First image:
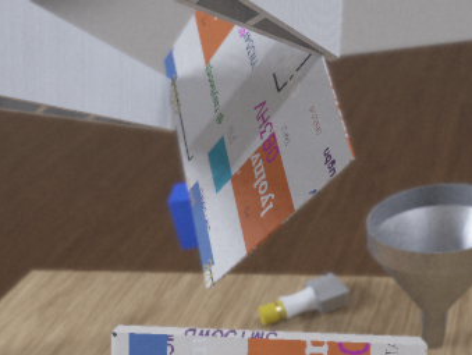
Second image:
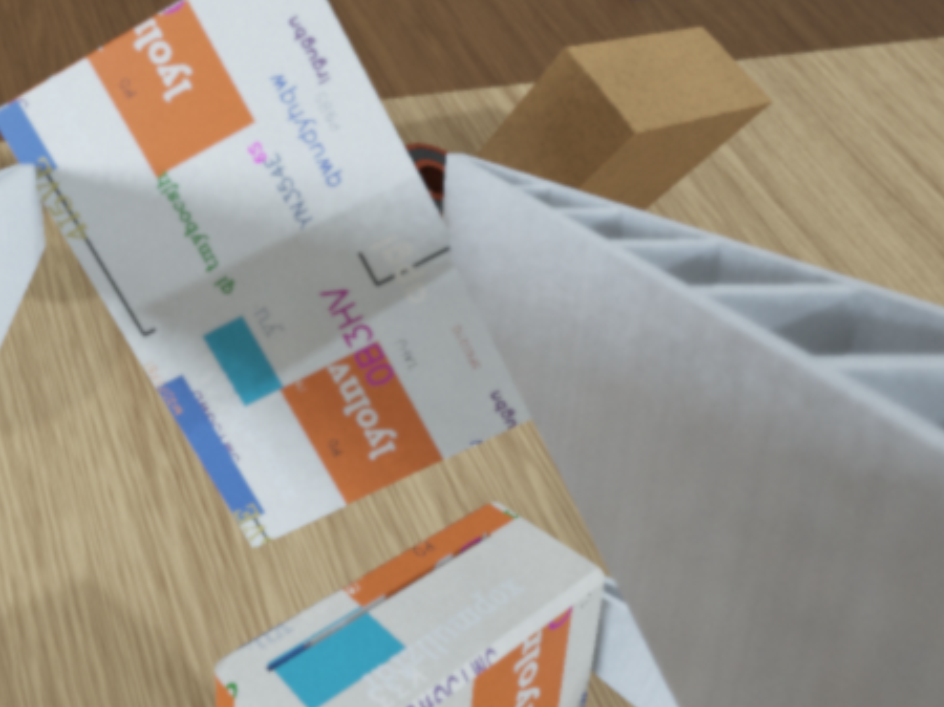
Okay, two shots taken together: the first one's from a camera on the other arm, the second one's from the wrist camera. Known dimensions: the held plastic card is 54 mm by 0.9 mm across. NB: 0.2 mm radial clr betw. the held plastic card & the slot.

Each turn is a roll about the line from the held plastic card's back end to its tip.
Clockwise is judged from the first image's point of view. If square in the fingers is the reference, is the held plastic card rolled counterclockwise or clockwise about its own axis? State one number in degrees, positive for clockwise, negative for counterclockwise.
-2
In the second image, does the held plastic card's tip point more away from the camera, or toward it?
Away
